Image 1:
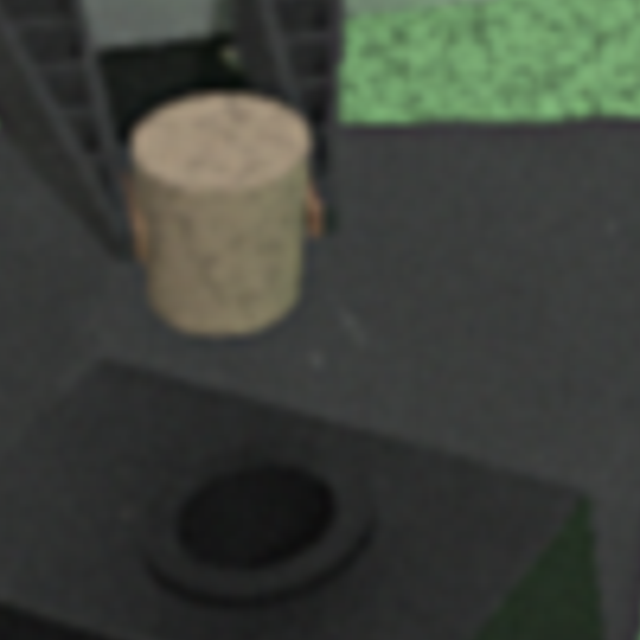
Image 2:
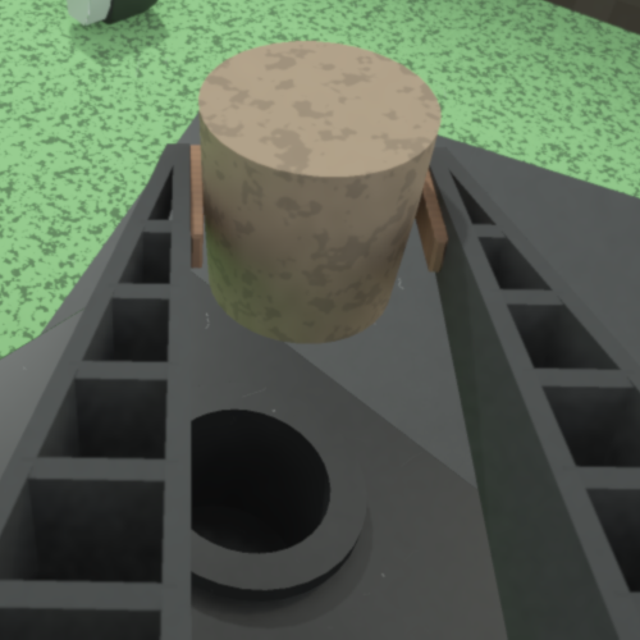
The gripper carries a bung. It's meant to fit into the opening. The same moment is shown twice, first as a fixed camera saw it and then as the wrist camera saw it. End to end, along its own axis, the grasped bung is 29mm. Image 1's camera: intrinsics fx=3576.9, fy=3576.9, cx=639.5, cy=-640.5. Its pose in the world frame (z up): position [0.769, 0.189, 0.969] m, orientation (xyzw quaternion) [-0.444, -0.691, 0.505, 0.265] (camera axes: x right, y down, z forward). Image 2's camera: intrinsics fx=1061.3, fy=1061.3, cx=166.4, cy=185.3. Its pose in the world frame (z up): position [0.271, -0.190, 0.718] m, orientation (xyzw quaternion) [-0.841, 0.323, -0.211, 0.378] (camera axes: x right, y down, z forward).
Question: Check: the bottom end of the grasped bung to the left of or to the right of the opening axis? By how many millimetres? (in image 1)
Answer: 0.0 mm
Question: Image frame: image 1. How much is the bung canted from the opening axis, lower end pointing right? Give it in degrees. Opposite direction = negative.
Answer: -6
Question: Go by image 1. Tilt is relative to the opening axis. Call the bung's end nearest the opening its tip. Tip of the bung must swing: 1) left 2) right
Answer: 2
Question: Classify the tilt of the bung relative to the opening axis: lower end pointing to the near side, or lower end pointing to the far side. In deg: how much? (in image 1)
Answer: 0 degrees
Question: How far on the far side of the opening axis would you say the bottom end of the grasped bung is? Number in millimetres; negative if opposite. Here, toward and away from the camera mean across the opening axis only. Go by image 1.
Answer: 0.2
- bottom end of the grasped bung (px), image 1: (223, 291)
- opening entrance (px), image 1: (256, 516)
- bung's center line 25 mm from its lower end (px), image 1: (221, 161)
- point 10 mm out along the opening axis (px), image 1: (249, 468)
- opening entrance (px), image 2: (246, 477)
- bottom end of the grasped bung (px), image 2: (299, 277)
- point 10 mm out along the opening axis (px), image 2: (256, 439)
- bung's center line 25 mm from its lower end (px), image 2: (315, 128)
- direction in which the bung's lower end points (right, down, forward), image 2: [0.00, 0.78, 0.62]
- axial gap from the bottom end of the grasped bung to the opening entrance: 46.0 mm
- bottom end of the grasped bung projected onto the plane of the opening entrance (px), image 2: (246, 478)
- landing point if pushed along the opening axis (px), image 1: (256, 515)
